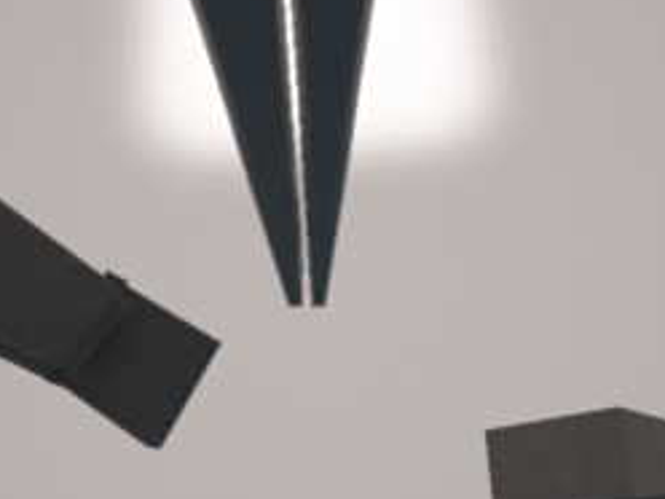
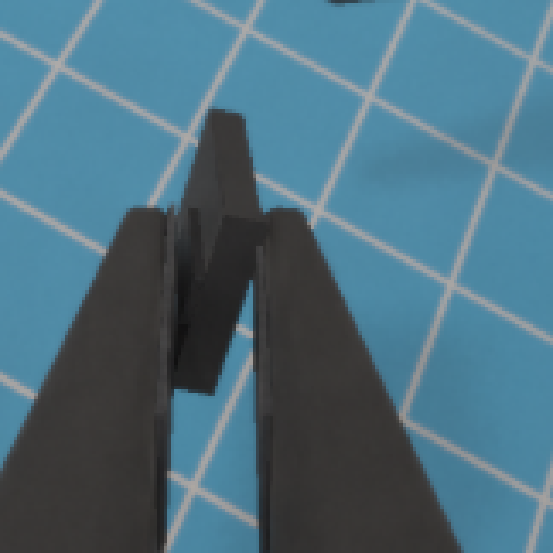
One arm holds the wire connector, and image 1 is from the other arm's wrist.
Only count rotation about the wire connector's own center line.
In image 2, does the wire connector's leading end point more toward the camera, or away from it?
Away
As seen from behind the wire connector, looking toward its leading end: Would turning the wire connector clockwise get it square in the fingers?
No
